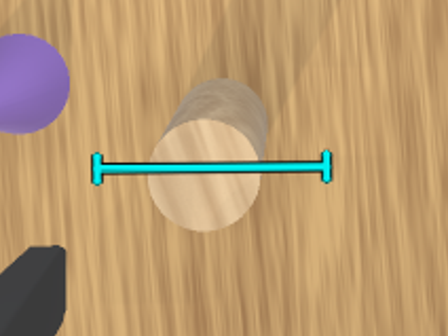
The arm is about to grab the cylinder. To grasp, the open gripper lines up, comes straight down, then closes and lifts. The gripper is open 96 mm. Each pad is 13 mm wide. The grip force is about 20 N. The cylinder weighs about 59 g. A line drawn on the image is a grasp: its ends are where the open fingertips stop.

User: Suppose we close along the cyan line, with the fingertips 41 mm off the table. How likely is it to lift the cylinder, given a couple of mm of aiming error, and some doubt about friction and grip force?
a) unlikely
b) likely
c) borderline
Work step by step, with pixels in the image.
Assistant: Open fingertips: (97, 168) and (326, 166)
Way in: clear.
The fingers overlap it by 26 mm from their tips.
Width at the pads: 42 mm
Once gripped, the pads press on it about 5° from head-on.
Weight: about 59 g
Center of mass: (213, 147), 6 mm horizontally from the middle of where it's gripped
The pads can hold that.
Answer: b
